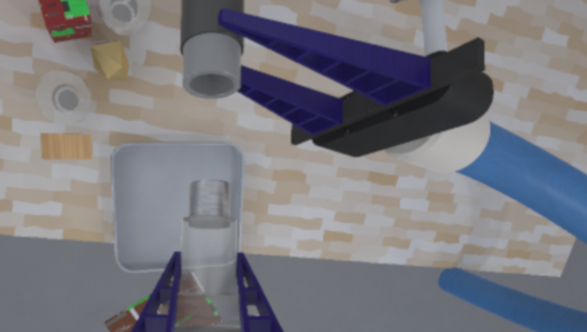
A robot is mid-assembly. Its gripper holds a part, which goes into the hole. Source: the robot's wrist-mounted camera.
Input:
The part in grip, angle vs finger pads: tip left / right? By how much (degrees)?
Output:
0 deg

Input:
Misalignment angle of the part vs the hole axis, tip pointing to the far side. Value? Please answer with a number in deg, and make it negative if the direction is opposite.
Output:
0
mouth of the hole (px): [211, 86]
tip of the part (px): [209, 184]
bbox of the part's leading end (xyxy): [190, 179, 229, 188]
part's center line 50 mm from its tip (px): [208, 294]
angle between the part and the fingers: 51 deg
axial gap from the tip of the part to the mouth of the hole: 46.9 mm
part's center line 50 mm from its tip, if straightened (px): [208, 294]
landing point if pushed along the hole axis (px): [211, 86]
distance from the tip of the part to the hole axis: 0.0 mm
